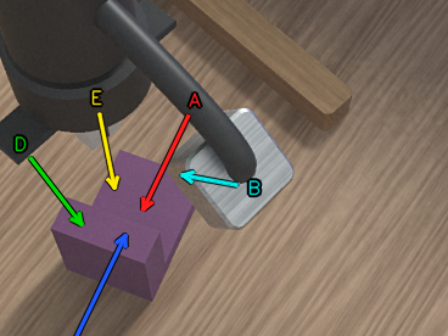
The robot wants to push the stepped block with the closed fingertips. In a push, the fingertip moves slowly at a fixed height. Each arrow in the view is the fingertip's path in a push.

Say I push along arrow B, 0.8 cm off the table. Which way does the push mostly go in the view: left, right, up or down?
left

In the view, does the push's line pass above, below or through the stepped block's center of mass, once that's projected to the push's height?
Above it

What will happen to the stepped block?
It slides, and turns counterclockwise by about 20° (seen from above).
